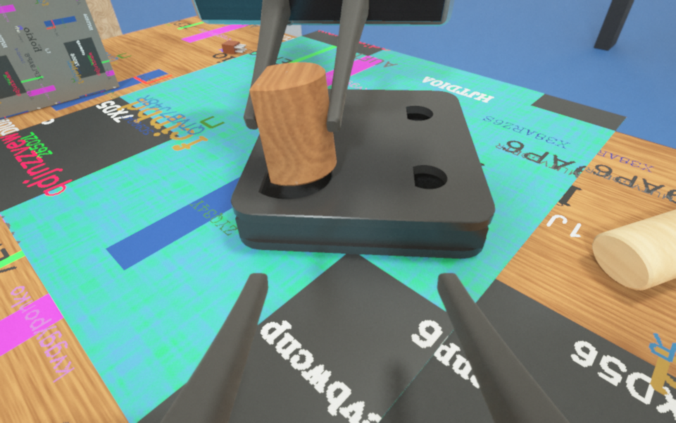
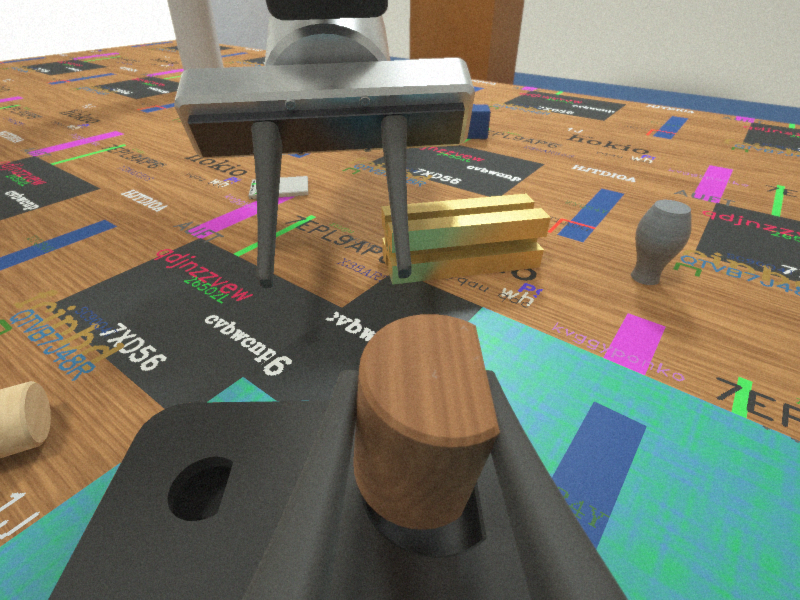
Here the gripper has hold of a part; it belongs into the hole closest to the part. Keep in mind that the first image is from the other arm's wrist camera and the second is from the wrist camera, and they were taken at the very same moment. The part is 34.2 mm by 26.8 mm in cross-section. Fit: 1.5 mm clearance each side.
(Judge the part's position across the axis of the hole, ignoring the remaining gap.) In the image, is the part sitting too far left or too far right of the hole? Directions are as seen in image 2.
Left
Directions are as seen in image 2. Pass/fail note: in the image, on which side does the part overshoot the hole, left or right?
Left
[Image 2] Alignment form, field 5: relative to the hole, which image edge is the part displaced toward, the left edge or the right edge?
Left edge
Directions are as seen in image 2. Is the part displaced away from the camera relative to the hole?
Yes
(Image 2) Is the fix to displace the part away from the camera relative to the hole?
No
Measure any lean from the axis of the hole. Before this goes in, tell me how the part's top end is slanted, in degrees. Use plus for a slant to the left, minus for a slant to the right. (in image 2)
-6°
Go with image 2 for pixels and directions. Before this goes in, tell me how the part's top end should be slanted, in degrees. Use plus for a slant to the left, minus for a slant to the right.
+6°
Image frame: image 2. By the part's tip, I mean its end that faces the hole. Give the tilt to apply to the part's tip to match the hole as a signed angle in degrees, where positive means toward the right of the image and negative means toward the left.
+6°
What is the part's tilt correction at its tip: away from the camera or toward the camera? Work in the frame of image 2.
The tip needs 6° toward the camera.
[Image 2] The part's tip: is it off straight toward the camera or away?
Away, by 6°.
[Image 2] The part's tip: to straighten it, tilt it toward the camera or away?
Toward, by 6°.
